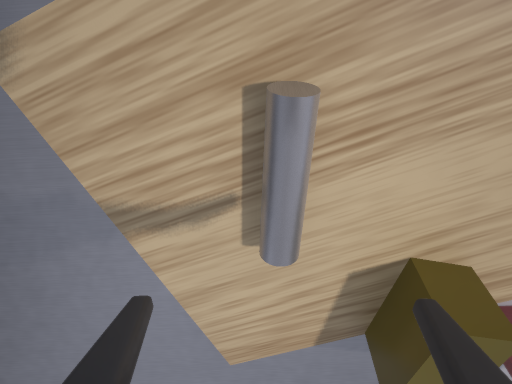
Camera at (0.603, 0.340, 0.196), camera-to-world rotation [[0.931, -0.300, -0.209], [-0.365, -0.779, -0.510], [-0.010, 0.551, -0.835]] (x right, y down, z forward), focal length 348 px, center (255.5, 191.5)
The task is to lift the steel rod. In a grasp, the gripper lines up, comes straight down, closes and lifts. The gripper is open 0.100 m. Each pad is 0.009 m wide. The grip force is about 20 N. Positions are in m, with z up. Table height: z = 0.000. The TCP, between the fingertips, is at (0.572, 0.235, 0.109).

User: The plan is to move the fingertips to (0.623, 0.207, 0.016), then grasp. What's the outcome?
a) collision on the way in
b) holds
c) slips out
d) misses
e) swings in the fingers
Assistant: a

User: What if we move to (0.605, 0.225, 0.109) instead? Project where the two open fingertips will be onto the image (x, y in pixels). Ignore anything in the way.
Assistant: (243, 297) and (508, 300)

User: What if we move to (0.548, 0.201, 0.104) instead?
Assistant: (147, 351) and (365, 353)

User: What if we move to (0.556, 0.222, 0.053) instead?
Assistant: (165, 241) and (348, 243)

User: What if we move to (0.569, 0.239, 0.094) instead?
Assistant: (151, 269) and (393, 271)

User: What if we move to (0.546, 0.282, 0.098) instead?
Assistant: (27, 213) and (309, 215)

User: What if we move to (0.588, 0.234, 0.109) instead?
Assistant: (190, 293) and (457, 296)
